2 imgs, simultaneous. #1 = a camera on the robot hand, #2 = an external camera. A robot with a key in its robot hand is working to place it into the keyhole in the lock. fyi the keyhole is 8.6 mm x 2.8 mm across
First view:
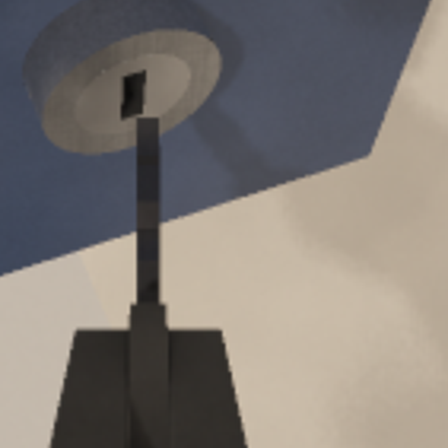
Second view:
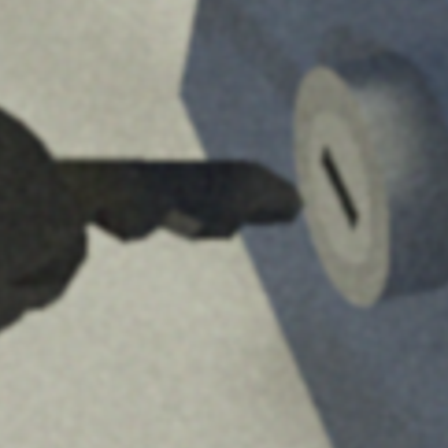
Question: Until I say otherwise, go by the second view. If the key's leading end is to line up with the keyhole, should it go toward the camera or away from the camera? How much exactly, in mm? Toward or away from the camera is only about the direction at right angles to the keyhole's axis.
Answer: away, 0.4 mm

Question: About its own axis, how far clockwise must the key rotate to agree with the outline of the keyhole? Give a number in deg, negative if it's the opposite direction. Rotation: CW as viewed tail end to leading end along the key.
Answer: 2

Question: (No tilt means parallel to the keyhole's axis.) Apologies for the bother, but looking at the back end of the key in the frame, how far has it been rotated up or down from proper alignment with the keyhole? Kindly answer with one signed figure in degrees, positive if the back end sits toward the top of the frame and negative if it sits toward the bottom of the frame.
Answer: +10°

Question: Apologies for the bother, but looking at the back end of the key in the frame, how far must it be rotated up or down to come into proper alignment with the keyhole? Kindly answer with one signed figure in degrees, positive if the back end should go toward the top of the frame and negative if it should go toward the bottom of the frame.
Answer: -10°

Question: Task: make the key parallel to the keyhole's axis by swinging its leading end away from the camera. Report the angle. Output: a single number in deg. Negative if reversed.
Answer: -19

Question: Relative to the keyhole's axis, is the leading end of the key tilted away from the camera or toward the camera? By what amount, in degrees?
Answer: away, 19 degrees

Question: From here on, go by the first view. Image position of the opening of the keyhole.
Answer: [133, 95]

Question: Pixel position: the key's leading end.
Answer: [148, 124]

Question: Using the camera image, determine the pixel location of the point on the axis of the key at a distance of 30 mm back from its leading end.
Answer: [148, 371]

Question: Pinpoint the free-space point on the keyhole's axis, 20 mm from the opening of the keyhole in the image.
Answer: [201, 239]

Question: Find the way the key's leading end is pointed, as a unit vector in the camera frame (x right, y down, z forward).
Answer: [0.00, -0.84, 0.54]

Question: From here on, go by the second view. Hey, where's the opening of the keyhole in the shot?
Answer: [340, 187]

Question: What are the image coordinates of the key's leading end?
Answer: [294, 203]

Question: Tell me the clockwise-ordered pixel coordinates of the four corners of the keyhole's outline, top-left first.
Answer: [325, 141], [359, 215], [354, 233], [320, 160]

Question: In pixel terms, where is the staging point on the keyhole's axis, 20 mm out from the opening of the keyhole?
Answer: [131, 234]

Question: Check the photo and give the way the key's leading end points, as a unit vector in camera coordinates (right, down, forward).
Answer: [0.88, -0.04, 0.47]

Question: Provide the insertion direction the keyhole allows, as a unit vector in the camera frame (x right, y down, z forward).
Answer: [0.96, -0.23, 0.15]

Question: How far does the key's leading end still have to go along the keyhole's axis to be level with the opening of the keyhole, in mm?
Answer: 4.7 mm

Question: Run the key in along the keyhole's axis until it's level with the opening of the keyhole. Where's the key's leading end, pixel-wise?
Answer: [342, 192]

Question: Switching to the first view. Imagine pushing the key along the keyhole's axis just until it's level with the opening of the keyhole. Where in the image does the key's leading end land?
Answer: [133, 92]
